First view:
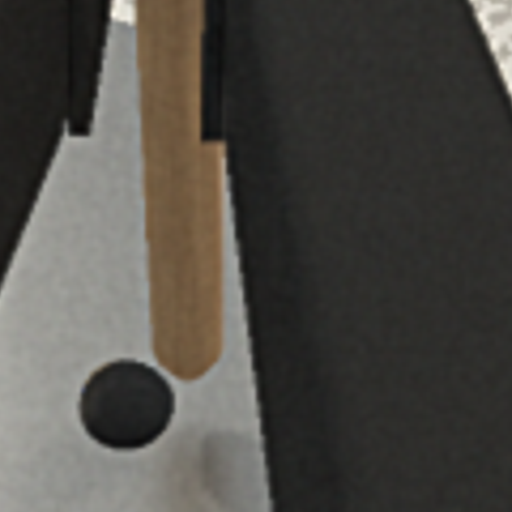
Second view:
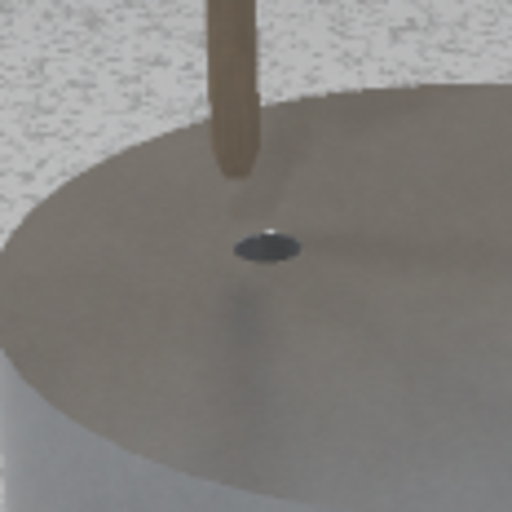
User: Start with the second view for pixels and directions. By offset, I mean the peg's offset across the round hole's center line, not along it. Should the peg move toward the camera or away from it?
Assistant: toward

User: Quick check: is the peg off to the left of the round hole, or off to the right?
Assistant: It's off to the left.

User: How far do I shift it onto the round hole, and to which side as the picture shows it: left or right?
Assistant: 2.8 mm to the right

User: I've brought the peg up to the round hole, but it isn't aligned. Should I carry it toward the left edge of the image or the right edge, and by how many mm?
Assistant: The right edge, 2.8 mm
